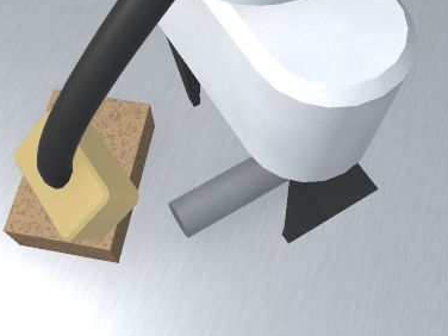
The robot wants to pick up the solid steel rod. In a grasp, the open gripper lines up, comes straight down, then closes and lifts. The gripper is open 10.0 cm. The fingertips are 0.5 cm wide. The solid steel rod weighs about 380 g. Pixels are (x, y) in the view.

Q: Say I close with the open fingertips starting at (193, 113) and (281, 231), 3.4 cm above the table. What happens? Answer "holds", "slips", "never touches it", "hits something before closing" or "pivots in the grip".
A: never touches it
